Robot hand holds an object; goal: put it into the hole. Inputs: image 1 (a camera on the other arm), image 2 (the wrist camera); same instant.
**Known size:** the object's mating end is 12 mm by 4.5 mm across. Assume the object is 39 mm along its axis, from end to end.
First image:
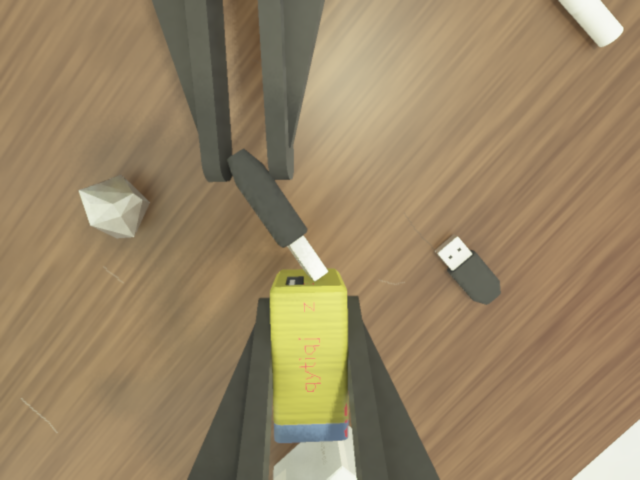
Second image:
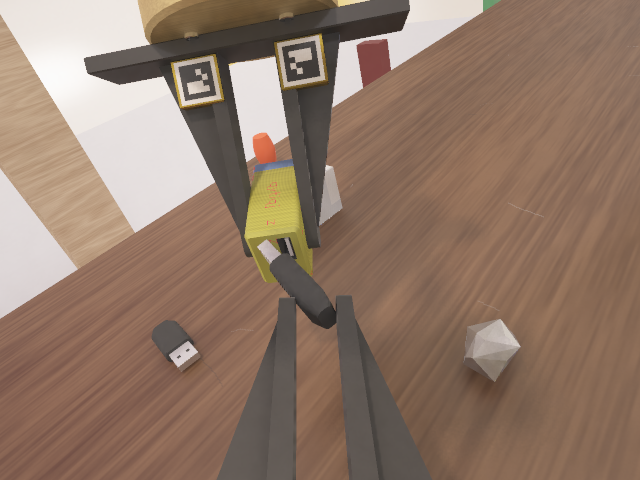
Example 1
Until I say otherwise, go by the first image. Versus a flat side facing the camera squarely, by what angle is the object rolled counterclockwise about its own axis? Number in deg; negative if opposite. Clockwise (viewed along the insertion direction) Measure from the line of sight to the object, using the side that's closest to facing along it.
4
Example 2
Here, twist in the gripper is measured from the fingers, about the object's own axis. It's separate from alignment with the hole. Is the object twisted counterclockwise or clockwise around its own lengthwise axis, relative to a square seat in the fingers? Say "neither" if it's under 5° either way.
Counterclockwise
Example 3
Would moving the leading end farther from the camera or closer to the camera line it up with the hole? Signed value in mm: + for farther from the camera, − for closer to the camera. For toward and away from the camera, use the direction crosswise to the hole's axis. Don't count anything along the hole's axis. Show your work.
The first image: leading end at (317, 273), hole at (295, 280)
The second image: leading end at (268, 252), hole at (287, 249)
Let g be the gap along the axis, d the offset away from the first image's camera, and s the offset to the right in the first image
s ≈ 6.3 mm
In the first image it looks 1.7 mm out along the axis: 0.98 g + 0.2 d - 0.01 s = 1.7
In the second image it looks 1.4 mm out along the axis: 0.74 g + 0.65 d + 0.17 s = 1.4
Solving: g = 2.2 mm, d = -2.0 mm
=> 2.0
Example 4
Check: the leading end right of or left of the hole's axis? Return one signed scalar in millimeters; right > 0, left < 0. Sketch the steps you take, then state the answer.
Leading end at (317, 273), hole at (295, 280)
Gap along the axis ≈ 2.2 mm
Pushed straight in, it lands at (317, 281)
Its miss has a component of 22.4 px right
Scale that way ≈ 3.56 px/mm
Offset = 22.4 / 3.56 = 6.3 mm
=> 6.3
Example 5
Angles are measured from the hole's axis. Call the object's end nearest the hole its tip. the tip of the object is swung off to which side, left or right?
right
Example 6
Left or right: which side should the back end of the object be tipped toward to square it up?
Right
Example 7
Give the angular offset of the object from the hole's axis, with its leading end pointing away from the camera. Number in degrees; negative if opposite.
4
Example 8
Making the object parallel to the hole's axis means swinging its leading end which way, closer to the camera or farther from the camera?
Closer
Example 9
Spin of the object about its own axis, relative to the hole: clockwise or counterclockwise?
Counterclockwise
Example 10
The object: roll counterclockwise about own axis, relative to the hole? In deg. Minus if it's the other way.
10
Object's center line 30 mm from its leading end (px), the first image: (254, 183)
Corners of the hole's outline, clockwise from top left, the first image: (287, 276), (304, 276), (303, 284), (285, 285)
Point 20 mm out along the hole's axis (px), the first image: (293, 209)
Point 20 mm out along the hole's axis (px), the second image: (285, 293)
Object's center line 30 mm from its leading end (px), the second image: (313, 301)
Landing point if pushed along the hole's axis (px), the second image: (269, 248)
